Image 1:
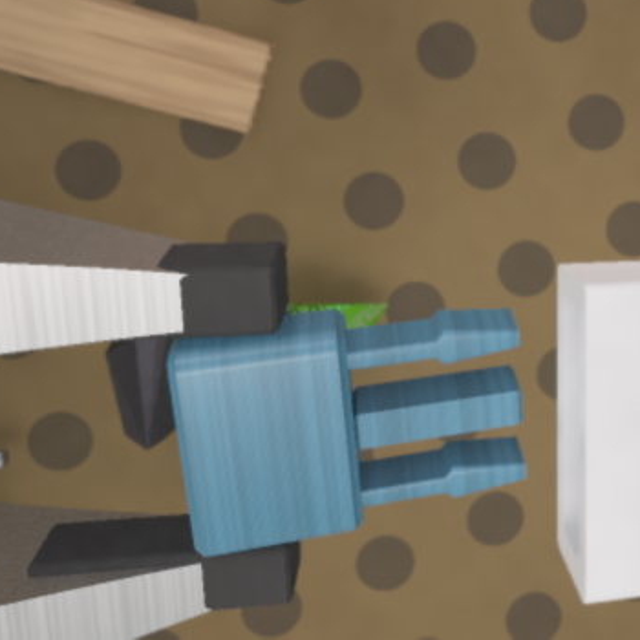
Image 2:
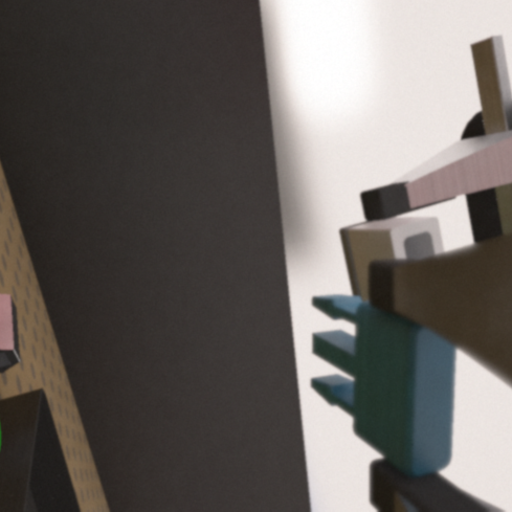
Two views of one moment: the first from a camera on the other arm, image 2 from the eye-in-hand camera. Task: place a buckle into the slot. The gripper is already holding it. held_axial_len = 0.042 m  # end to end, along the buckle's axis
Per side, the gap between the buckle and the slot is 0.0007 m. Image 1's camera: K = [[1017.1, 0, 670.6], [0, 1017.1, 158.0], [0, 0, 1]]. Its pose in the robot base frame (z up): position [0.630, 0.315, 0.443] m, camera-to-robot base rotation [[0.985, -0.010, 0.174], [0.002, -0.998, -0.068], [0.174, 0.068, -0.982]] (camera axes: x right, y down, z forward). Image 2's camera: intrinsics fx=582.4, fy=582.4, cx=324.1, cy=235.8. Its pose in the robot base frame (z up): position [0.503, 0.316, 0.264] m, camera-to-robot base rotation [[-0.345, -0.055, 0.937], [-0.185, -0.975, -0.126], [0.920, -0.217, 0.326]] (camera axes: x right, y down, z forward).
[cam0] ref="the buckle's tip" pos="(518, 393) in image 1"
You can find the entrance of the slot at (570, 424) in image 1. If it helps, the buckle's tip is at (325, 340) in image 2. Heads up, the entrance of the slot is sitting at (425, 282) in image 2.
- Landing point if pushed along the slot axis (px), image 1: (525, 392)

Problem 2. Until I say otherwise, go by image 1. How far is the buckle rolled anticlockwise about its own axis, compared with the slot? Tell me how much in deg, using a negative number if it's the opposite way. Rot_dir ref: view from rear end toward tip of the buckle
-13

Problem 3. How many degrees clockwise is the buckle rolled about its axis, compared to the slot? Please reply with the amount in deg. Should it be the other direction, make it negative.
13
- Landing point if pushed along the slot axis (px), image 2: (323, 339)
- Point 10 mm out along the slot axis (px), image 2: (449, 285)
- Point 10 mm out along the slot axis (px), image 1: (476, 432)
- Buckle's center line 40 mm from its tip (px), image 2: (428, 396)

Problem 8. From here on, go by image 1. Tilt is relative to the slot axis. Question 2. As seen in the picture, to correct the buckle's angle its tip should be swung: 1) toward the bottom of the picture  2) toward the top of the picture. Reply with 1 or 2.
1

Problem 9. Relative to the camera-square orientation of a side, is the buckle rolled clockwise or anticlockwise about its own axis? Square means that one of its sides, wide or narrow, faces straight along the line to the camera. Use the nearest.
Clockwise
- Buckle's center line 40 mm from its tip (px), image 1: (202, 440)

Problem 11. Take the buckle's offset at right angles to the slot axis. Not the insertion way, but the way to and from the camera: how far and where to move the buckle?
32.6 mm closer to the camera
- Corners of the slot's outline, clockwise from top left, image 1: (562, 295), (579, 311), (579, 563), (562, 528)

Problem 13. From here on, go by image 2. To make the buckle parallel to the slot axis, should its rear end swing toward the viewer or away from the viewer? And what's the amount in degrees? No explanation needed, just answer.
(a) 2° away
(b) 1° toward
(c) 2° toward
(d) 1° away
c

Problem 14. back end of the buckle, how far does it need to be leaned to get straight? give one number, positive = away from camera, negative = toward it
-2°

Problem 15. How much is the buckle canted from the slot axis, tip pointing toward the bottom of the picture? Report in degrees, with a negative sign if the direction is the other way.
-4

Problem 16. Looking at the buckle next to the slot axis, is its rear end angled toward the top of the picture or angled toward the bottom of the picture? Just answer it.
Down

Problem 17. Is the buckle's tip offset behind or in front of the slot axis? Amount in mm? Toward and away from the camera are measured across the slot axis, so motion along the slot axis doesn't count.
In front, 25.8 mm

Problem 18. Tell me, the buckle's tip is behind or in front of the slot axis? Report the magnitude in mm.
In front, 25.8 mm
